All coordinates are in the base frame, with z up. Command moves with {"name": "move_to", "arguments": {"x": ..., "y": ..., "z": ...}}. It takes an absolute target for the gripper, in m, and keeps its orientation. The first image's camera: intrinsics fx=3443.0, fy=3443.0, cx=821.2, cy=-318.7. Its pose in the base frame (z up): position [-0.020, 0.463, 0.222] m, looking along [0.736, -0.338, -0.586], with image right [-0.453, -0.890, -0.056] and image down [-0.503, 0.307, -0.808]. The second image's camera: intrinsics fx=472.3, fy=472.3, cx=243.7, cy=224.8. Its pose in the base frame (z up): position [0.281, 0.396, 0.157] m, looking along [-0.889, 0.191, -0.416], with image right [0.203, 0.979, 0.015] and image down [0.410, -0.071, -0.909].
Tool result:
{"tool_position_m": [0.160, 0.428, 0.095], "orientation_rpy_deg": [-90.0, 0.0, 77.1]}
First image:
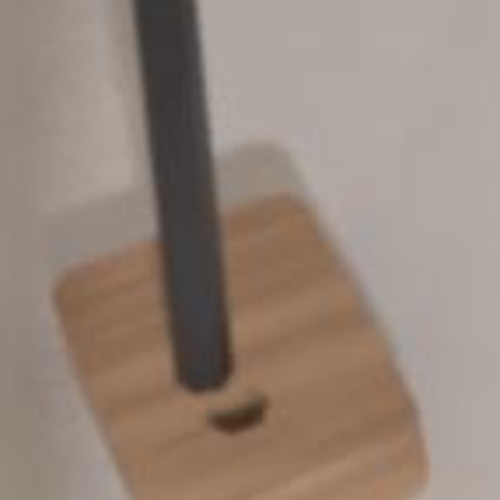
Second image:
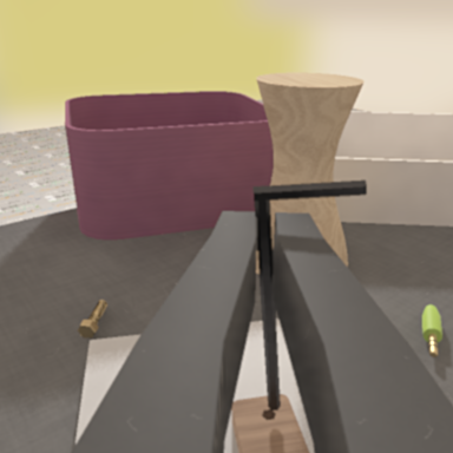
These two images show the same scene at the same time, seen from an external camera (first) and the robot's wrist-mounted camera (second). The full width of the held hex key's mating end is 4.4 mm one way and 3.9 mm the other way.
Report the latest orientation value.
[-90.0, 0.0, 77.1]
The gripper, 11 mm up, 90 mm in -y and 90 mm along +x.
{"name": "move_to", "arguments": {"x": 0.250, "y": 0.338, "z": 0.106}}
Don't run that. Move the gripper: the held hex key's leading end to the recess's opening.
{"name": "move_to", "arguments": {"x": 0.160, "y": 0.426, "z": 0.091}}
